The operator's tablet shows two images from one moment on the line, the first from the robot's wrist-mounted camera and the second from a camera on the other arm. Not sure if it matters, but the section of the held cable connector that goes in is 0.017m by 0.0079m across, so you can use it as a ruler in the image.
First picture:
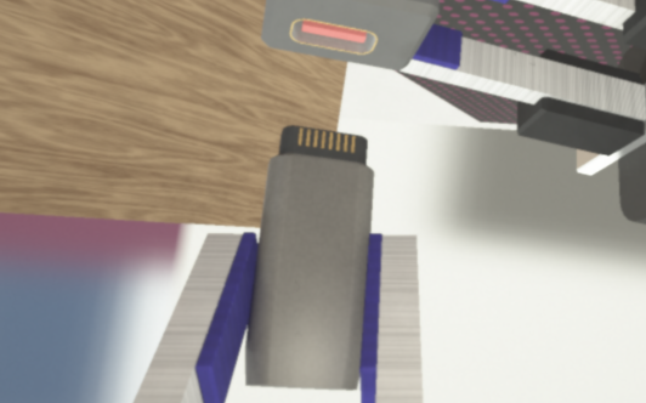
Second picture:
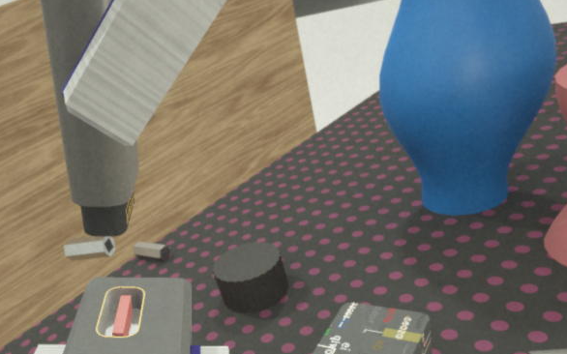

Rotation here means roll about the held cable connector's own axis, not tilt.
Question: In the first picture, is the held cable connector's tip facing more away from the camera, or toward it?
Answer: away

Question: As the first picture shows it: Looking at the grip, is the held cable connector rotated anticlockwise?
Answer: no

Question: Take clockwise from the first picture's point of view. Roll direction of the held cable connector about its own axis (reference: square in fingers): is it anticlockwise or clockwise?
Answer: clockwise

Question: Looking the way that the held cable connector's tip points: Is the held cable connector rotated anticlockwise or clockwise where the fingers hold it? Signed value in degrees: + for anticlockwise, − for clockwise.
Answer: -16
